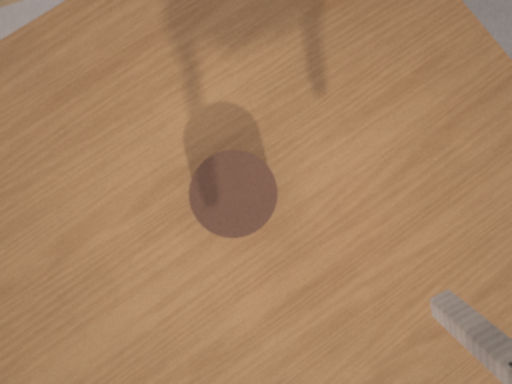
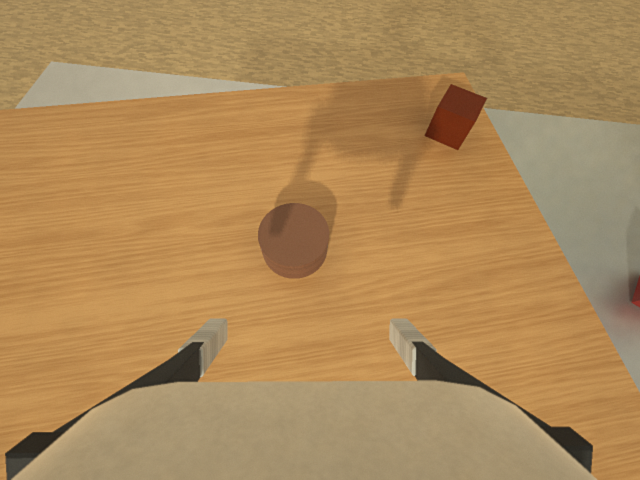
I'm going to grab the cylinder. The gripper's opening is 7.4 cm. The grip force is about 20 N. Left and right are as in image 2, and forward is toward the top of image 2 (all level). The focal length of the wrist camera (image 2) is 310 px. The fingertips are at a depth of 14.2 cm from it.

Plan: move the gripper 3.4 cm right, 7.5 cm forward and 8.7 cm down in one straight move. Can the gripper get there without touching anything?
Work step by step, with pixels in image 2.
Path of the gripper's tip: (309, 329) to (351, 255)
Height above the table: 8.0 cm to -0.7 cm
After 7.8 cm, a finger hits the cylinder at (286, 265).
Answer: No.
